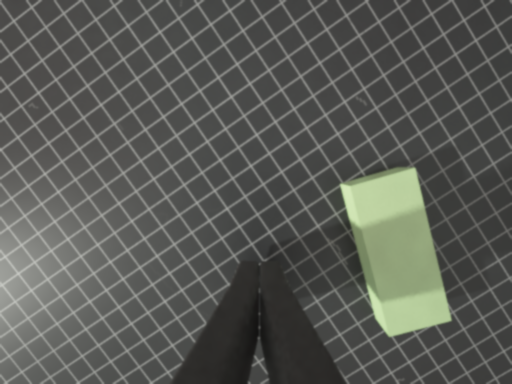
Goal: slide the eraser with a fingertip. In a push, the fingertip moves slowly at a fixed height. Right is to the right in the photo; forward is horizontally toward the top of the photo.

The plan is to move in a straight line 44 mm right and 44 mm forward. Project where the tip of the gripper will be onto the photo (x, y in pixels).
[386, 166]

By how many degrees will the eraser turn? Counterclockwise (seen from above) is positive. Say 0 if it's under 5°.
-36
